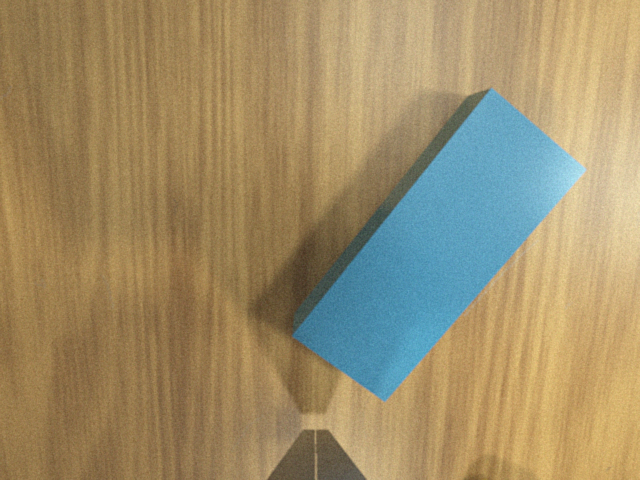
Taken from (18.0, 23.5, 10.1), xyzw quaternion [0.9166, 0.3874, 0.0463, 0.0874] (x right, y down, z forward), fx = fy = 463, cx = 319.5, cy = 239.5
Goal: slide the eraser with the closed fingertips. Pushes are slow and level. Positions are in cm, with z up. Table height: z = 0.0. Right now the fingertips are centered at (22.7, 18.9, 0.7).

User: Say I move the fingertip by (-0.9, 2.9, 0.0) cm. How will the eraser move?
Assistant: It slides along with almost no turn.

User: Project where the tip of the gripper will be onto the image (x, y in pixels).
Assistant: (384, 333)
